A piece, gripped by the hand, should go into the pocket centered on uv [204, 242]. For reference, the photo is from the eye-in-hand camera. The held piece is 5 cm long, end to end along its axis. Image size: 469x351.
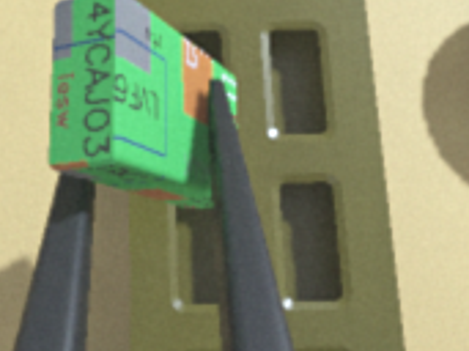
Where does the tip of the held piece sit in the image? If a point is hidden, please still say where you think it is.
(210, 141)
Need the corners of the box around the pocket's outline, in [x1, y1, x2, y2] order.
[174, 182, 235, 304]
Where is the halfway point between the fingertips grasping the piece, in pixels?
(153, 91)
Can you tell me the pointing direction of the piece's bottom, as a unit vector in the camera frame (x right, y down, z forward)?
[0.47, 0.23, 0.85]
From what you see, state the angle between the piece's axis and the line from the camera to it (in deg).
26°
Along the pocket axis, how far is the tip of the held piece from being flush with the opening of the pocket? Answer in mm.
Can't tell exactly when looking along the axis: roughly 25 to 43 mm. A look from the side would help.
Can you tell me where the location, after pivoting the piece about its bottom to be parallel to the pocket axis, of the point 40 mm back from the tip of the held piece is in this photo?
(230, 80)
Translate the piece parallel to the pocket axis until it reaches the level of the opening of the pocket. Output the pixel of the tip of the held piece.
(201, 167)
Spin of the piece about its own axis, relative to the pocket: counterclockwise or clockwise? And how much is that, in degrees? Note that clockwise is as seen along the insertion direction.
Clockwise, 1°
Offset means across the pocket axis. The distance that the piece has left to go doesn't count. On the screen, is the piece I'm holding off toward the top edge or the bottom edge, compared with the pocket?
top
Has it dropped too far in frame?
No
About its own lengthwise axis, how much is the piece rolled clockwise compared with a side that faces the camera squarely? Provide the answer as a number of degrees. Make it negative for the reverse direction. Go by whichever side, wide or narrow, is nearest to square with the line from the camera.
-31
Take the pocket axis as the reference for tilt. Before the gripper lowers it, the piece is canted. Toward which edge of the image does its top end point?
Left
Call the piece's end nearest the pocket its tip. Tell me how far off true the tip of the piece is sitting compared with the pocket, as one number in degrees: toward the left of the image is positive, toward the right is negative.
-28°
